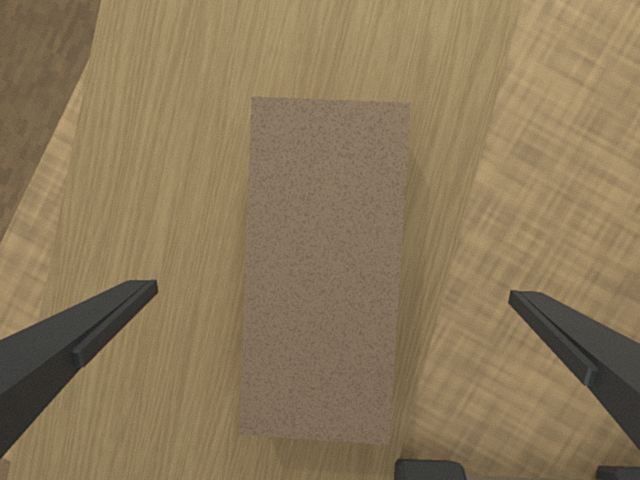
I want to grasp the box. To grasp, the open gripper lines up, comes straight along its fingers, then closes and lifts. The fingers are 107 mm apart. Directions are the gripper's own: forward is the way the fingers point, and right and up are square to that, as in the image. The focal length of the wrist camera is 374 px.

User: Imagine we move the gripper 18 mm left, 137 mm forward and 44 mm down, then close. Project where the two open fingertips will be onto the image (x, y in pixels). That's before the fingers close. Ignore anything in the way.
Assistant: (228, 256) and (382, 261)

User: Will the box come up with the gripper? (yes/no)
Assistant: no
